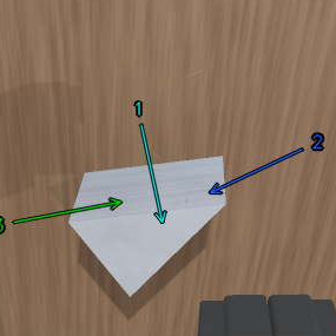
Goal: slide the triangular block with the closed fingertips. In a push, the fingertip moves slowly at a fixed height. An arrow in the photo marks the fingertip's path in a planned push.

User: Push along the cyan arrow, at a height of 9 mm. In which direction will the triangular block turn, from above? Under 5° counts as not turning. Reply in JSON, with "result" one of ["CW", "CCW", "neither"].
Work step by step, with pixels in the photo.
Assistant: The push goes from (141, 125) to (162, 222).
In the photo, it goes mostly down.
The center of mass is at (144, 216). Projected to the push's height, it's at (146, 202).
The push's line passes right of the center of mass.
Pushing down, right of the center of mass, turns it clockwise.
Answer: {"result": "CW"}
